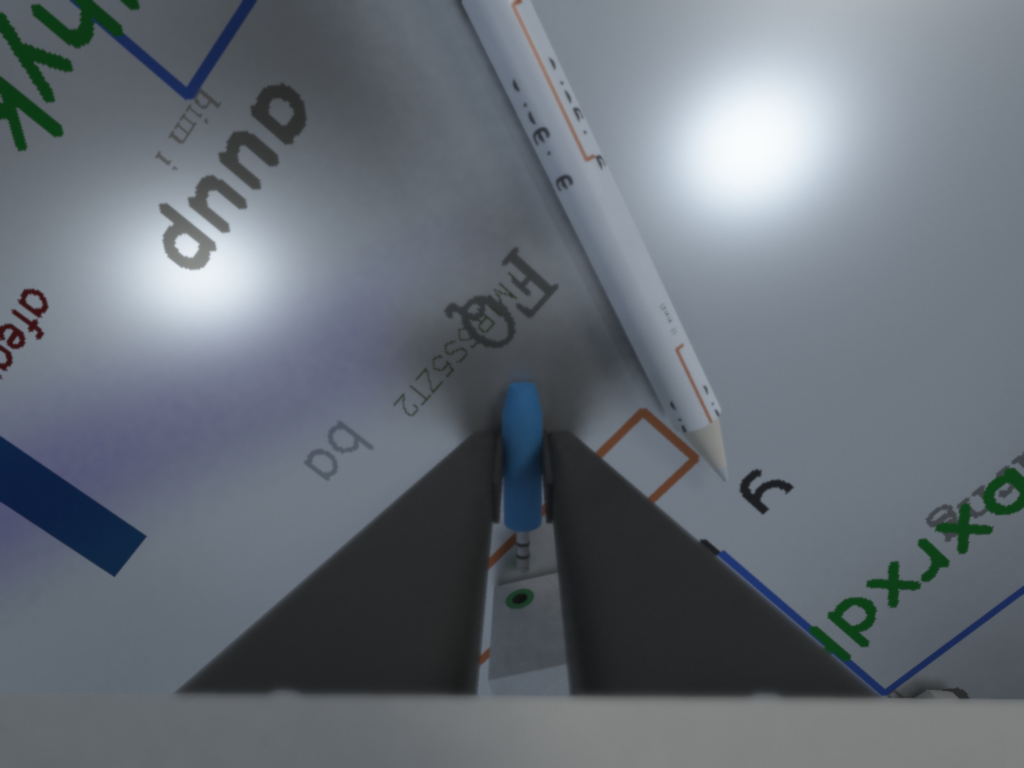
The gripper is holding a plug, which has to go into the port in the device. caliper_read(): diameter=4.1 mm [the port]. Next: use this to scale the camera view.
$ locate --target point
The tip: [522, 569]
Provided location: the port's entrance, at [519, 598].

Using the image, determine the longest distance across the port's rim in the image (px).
16 px
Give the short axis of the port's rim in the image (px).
10 px
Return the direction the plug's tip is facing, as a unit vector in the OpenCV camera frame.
[0.01, 0.96, 0.28]
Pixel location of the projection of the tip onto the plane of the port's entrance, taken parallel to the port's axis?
[528, 588]
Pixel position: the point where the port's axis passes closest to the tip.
[514, 580]
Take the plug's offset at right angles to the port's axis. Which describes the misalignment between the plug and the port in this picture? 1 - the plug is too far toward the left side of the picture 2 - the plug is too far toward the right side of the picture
2
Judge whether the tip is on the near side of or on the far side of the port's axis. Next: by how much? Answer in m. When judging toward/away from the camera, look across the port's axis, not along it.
far side, 0.0031 m
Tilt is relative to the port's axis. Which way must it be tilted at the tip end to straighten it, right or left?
right
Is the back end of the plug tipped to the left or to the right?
right
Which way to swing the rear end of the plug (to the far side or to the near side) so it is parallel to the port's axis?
far side
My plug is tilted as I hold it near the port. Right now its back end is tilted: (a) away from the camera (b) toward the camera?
b
